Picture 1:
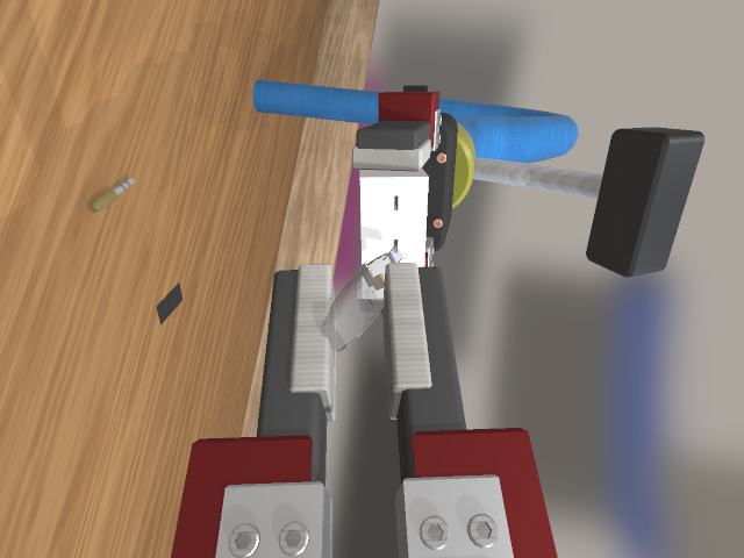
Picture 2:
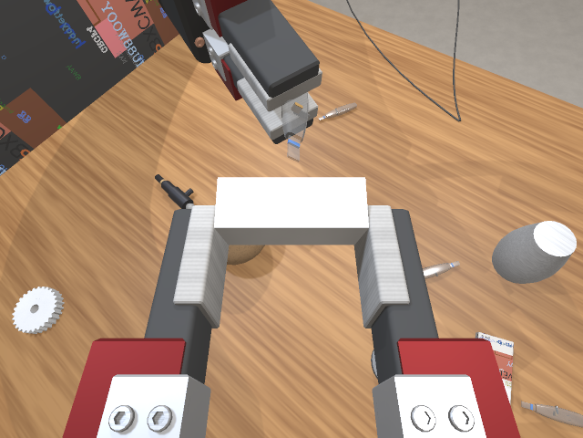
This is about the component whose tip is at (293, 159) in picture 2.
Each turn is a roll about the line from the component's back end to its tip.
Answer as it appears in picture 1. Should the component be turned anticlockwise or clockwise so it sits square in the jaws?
clockwise
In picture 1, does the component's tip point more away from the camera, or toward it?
away
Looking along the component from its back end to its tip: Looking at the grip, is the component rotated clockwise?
no
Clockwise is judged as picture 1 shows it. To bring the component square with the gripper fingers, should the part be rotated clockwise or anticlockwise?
clockwise
